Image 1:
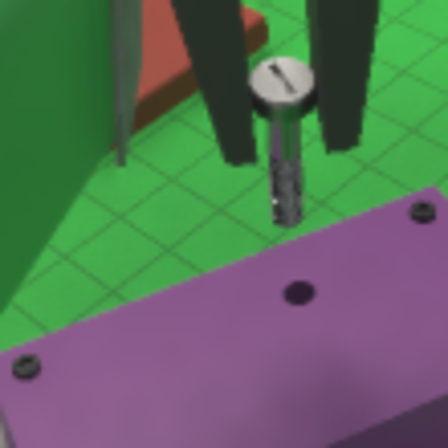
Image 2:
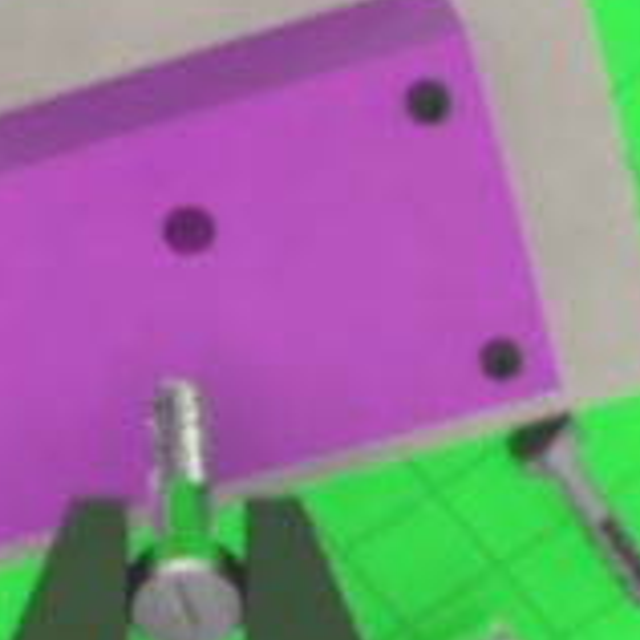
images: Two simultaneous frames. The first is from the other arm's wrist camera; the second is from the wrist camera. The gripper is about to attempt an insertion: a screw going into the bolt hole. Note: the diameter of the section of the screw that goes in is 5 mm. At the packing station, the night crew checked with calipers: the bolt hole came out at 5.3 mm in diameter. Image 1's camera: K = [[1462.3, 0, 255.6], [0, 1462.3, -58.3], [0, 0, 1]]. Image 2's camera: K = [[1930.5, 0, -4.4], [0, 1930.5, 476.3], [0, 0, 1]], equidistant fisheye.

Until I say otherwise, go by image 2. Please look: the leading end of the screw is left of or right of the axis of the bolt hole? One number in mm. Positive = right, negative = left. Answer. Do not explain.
-1.2
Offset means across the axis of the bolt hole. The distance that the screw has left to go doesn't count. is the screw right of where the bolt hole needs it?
no
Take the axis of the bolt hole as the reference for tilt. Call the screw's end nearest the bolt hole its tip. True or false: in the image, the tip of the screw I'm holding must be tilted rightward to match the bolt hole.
True
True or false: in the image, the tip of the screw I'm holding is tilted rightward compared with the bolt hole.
False
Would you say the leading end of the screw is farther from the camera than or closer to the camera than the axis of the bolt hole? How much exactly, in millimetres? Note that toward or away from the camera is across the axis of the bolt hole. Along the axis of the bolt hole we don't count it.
farther, 6.8 mm
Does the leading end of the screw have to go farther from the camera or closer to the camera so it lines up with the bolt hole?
closer
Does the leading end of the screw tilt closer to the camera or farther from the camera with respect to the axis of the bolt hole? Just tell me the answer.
closer
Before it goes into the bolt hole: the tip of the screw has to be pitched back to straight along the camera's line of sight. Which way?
Away from the lens
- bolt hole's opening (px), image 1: (299, 292)
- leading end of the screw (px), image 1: (287, 216)
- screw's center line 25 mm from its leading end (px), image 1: (282, 96)
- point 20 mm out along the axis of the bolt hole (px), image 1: (290, 199)
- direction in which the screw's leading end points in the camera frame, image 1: [0.04, 0.77, 0.64]
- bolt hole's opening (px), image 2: (189, 231)
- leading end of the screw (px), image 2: (177, 401)
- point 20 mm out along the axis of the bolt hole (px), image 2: (190, 317)
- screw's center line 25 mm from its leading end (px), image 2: (185, 583)
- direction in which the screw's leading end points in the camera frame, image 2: [0.05, -0.60, 0.80]
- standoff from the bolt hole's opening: 23.0 mm
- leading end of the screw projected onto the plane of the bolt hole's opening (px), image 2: (177, 294)
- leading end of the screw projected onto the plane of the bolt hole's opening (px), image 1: (297, 325)
